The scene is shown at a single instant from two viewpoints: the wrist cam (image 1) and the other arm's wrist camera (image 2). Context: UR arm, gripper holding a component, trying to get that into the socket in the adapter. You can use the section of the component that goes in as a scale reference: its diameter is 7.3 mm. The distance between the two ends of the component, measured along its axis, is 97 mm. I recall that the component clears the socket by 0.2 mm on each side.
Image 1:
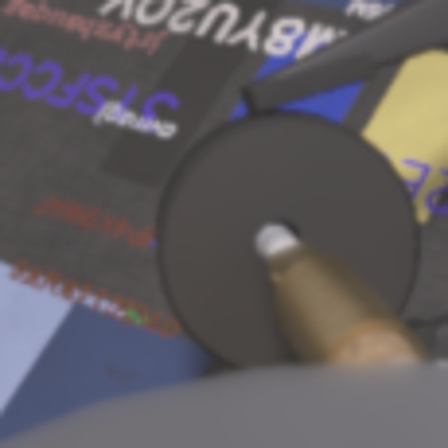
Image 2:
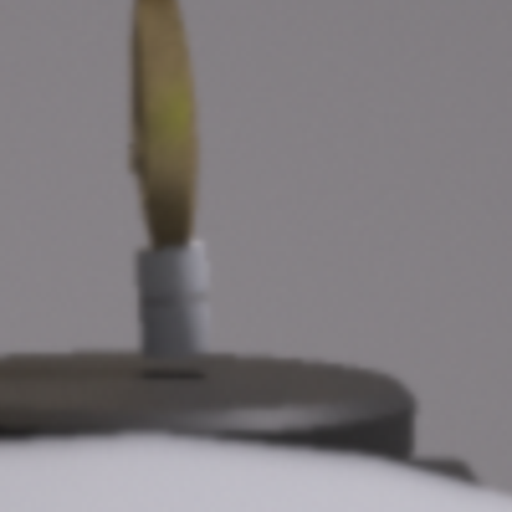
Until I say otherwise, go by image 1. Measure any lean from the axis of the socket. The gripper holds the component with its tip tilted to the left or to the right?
The tip is tilted to the left.
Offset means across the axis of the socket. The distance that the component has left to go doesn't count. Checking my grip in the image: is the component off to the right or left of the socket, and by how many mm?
Left, 1.9 mm
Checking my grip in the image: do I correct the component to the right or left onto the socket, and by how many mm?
Right, 1.9 mm
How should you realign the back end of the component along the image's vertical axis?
Tilt it up
